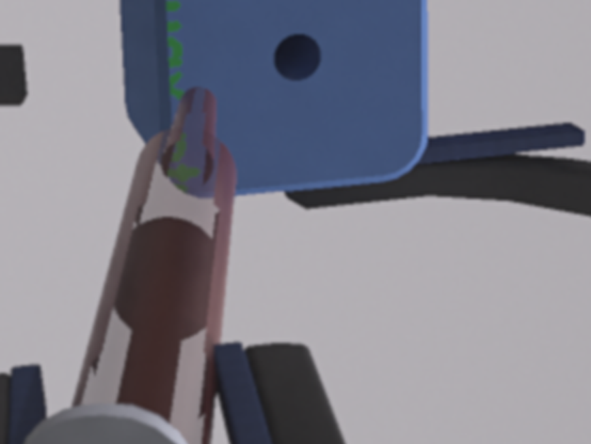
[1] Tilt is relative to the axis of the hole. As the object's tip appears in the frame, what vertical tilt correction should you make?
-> Tip tilted down
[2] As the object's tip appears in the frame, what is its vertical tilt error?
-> Tip tilted up
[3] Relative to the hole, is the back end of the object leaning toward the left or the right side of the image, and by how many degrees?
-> Toward the left side, 15 degrees
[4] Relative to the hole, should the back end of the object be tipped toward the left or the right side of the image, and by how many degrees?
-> Toward the right side, 15 degrees
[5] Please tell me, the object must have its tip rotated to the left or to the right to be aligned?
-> To the left.
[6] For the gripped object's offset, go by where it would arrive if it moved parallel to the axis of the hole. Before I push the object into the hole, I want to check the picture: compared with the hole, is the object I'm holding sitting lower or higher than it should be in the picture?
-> lower
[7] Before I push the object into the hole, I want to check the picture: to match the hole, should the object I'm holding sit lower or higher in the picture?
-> higher
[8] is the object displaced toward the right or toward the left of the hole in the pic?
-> toward the left
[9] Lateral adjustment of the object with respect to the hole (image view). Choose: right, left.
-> Right
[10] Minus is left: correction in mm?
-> 12.8 mm
